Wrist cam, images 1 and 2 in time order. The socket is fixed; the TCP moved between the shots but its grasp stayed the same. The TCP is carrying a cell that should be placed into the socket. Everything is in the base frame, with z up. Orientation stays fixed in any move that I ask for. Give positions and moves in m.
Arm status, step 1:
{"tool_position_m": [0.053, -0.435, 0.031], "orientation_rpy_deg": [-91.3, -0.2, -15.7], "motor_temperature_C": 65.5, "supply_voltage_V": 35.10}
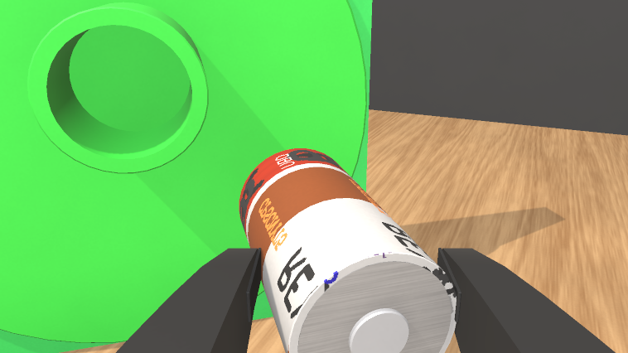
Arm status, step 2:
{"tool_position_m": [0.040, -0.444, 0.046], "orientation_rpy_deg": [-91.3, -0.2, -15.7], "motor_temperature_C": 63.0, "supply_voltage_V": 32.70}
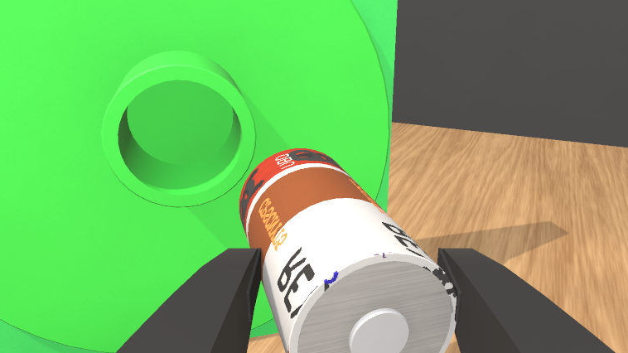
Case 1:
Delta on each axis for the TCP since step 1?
[-0.013, -0.009, 0.015]
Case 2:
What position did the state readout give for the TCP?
[0.040, -0.444, 0.046]
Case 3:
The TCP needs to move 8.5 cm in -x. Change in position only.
[-0.085, 0.000, 0.000]
